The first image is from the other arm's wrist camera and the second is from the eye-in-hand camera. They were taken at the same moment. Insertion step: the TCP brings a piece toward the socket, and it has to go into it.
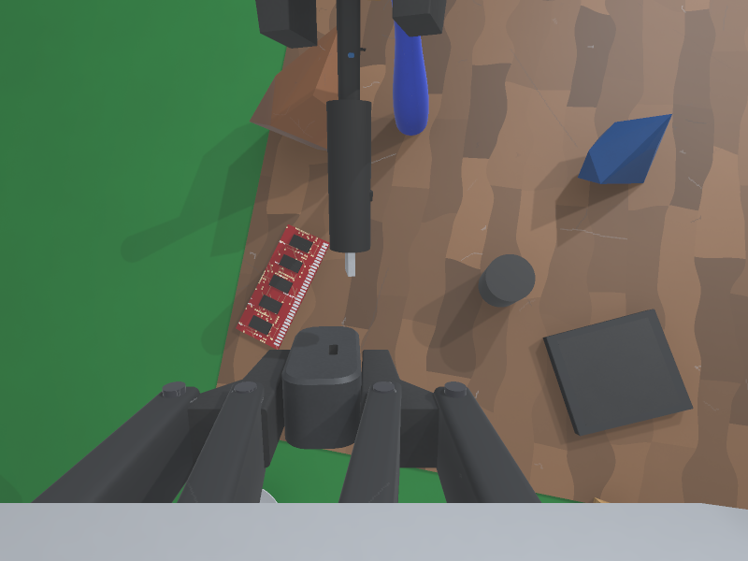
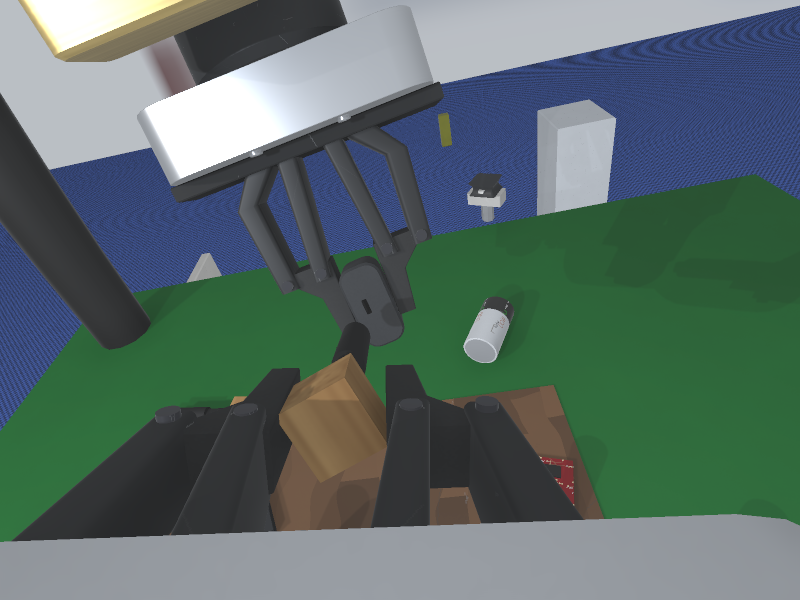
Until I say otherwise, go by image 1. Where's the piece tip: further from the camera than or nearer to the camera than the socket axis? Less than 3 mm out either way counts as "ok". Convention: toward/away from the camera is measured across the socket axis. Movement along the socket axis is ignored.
ok
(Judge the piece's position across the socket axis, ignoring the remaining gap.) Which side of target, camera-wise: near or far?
Far.
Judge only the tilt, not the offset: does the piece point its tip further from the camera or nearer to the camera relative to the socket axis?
further
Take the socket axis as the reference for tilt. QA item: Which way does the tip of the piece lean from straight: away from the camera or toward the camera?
The tip leans 4° away from the camera.
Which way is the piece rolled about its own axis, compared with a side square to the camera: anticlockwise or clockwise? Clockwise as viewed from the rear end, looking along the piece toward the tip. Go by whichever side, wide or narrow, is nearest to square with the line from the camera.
anticlockwise
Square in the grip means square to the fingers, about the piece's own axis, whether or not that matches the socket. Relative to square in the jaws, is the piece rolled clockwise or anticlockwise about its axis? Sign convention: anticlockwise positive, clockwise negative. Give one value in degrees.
29
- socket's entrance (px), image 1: [333, 349]
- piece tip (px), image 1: [350, 273]
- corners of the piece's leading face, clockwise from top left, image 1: [345, 269], [352, 269], [355, 276], [348, 276]
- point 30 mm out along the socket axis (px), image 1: [330, 231]
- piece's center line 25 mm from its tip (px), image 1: [349, 170]
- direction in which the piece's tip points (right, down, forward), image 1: [-0.01, 0.95, 0.30]
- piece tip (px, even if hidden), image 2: [357, 331]
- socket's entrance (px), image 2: [366, 306]
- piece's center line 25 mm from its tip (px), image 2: [352, 351]
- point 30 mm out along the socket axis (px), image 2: [365, 330]
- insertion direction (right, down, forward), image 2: [-0.05, -0.28, 0.96]
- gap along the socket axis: 19.4 mm
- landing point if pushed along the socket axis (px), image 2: [359, 315]
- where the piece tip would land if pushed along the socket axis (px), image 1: [351, 345]
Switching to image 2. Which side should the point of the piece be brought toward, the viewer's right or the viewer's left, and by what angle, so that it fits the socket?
The viewer's left, 2°
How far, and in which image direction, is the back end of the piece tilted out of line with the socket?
2° to the left
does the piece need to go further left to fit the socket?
no
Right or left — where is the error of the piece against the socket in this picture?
Left
